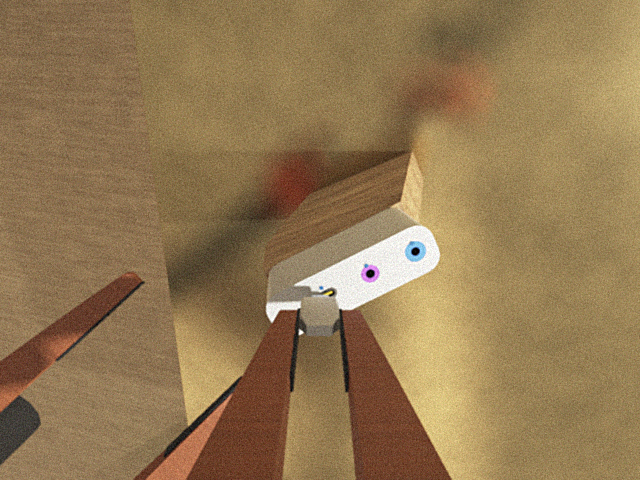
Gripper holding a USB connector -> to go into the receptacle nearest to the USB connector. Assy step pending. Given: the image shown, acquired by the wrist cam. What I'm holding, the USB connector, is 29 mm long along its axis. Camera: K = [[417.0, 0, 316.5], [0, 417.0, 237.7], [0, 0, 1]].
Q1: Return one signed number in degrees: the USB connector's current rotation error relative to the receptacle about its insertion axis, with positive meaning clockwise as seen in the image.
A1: 26
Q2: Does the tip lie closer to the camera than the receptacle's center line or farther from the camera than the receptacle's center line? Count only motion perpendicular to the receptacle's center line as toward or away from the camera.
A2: Closer
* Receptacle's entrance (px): [325, 295]
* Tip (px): [319, 297]
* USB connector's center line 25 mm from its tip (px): [319, 325]
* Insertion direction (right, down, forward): [-0.08, -0.27, 0.96]
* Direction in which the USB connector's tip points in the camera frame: [0.01, -0.27, 0.96]
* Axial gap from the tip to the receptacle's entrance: 3 mm
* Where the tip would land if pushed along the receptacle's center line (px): [318, 294]
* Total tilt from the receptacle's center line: 5°
